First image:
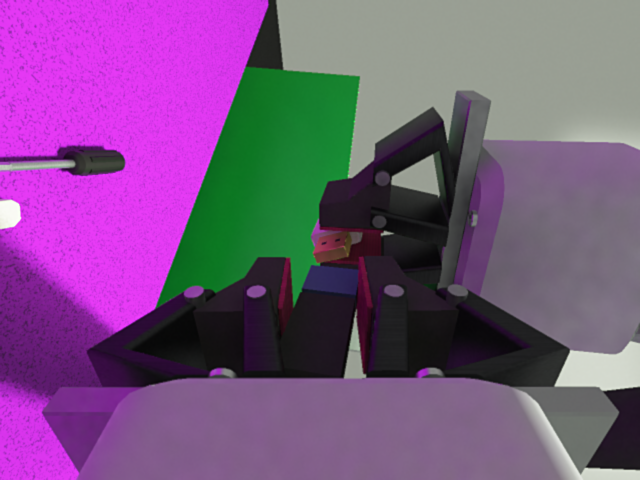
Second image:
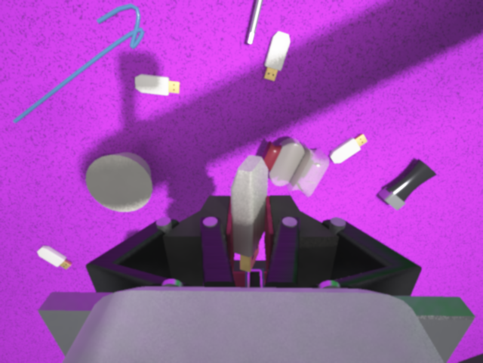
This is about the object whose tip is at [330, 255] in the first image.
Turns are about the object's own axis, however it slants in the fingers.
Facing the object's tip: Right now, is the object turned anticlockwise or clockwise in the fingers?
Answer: Anticlockwise

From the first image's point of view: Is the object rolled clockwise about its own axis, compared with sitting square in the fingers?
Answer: No
